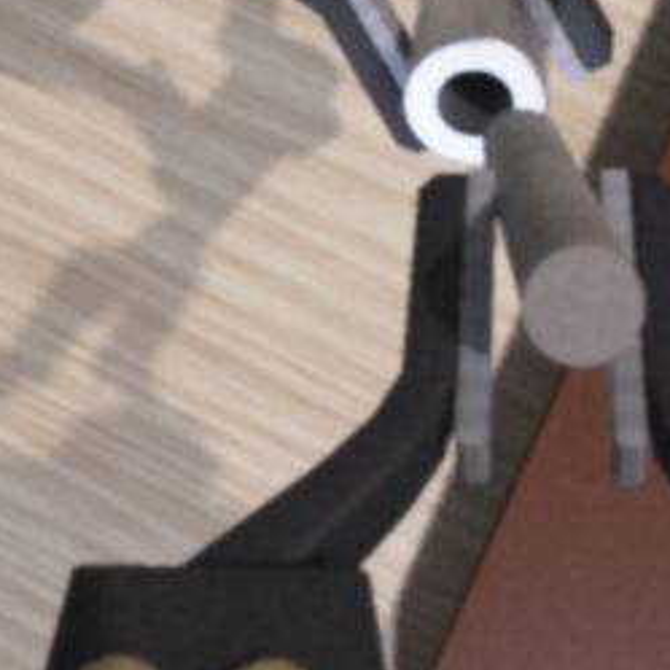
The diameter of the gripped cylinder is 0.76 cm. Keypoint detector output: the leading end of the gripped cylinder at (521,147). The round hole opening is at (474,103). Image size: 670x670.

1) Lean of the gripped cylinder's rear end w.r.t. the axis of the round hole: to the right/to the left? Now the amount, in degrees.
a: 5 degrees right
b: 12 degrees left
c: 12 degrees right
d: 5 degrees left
a
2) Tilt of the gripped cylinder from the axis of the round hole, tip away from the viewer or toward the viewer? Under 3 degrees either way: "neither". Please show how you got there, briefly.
If it were straight, the gripped cylinder would be seen about 34° from end-on
It's seen about 14° from end-on
Its rear end leans 34 - 14 = 20° toward the viewer, so its tip points away from the viewer
Answer: away
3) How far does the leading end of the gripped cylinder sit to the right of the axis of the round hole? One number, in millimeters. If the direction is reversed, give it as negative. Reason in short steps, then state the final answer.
Tip at (521,147), round hole at (474,103)
Gap along the axis ≈ 7.4 mm
Pushed straight in, it lands at (522,104)
Its miss has a component of 47.7 px to the right
Scale that way ≈ 10.3 px/mm
Offset = 47.7 / 10.3 = 4.6 mm
Answer: +4.6
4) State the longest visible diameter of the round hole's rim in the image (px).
82
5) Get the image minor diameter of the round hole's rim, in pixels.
70
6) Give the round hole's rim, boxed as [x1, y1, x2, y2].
[434, 68, 515, 138]
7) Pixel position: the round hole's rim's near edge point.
(476,68)
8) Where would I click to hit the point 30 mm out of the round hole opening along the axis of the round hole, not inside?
(458,313)
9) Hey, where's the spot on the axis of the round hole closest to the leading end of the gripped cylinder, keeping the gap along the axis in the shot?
(471,146)
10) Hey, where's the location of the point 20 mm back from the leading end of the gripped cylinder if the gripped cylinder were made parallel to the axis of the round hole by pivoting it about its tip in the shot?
(519,292)
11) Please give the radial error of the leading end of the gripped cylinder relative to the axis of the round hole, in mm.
4.6
